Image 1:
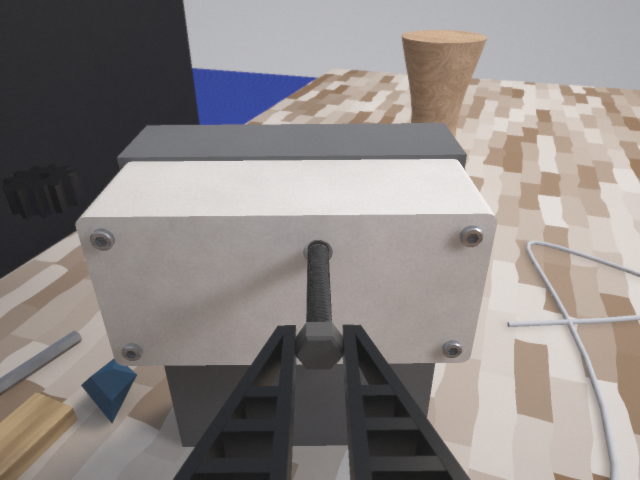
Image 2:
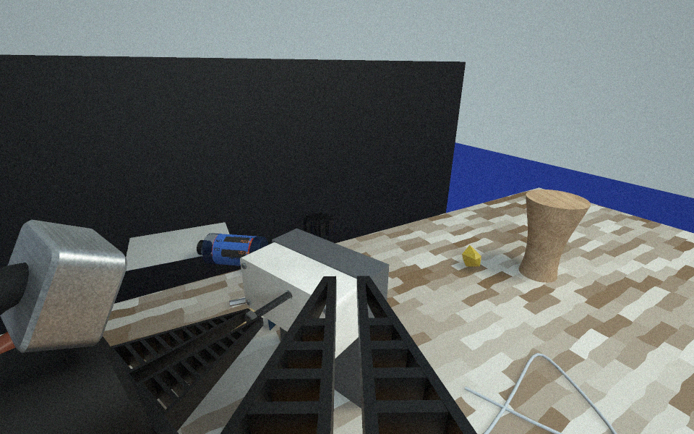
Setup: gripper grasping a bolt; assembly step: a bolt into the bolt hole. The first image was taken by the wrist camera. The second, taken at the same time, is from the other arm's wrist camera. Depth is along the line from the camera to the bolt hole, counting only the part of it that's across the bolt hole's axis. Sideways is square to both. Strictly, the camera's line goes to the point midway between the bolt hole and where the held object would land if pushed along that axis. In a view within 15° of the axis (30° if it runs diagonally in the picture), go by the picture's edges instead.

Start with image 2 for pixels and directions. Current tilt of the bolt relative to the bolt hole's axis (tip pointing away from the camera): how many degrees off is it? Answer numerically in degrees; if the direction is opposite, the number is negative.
0
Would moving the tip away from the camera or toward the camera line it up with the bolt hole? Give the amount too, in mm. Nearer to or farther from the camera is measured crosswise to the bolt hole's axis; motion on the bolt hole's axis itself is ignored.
0 mm
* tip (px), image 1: [318, 252]
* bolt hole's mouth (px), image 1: [318, 252]
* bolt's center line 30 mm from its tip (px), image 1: [319, 340]
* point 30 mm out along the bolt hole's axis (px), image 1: [318, 341]
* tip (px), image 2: [288, 294]
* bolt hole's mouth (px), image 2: [288, 294]
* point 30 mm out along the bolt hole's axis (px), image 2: [253, 317]
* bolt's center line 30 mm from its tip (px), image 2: [253, 317]
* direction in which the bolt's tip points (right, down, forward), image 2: [0.62, -0.31, 0.72]
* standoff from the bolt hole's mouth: 0 mm
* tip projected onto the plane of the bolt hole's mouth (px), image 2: [288, 294]
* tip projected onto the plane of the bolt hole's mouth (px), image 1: [318, 252]
